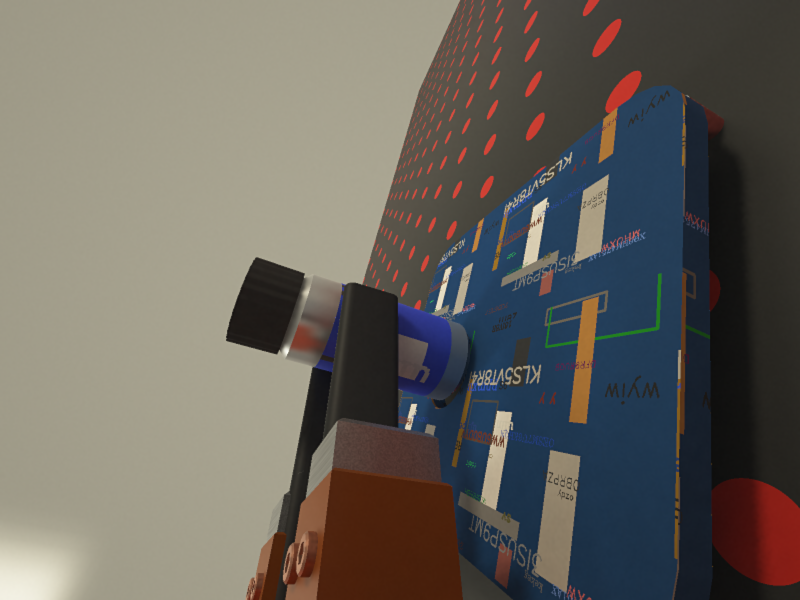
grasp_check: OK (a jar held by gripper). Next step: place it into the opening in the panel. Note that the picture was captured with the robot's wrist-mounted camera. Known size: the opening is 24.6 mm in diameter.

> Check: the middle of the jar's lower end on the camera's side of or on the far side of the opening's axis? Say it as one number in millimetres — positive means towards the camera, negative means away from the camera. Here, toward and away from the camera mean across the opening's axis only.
4.8

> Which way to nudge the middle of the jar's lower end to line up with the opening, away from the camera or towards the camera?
Away

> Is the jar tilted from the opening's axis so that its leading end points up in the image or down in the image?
Up

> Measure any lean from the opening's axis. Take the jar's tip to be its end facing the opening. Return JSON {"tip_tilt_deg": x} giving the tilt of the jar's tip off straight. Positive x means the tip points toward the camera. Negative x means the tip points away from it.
{"tip_tilt_deg": -3}

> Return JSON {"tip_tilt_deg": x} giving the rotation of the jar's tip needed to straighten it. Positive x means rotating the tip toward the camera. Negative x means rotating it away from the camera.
{"tip_tilt_deg": 3}
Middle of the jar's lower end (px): x=452, y=362
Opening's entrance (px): x=448, y=367
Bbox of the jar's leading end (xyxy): [436, 331, 470, 394]
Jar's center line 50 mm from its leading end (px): x=280, y=310
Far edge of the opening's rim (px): x=434, y=362
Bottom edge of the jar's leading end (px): x=443, y=393
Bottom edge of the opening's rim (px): x=436, y=407
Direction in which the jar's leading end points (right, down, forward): [0.91, 0.31, 0.29]
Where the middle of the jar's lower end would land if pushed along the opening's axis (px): x=456, y=364
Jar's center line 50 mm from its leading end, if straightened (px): x=283, y=303
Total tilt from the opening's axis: 4 degrees
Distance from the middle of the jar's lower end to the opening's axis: 5.2 mm
